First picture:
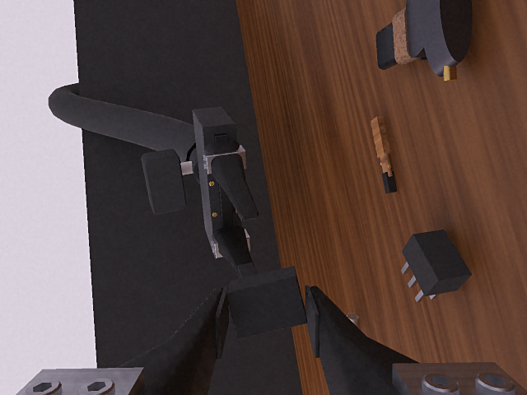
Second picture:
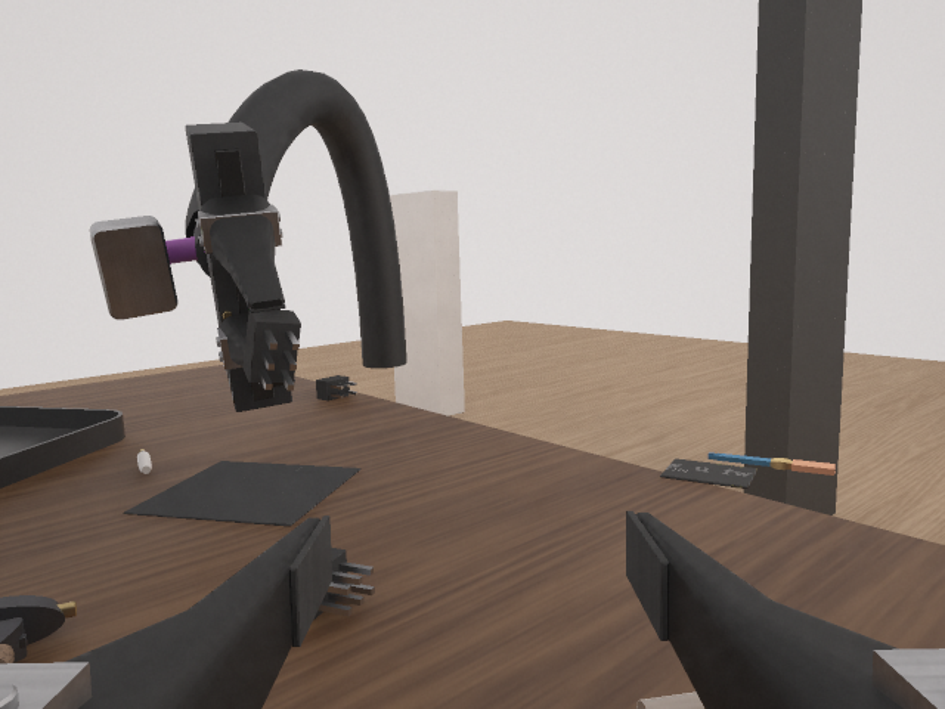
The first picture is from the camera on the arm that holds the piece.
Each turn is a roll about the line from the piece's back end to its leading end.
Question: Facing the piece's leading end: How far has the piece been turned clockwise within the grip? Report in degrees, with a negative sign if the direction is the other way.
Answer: 13.2
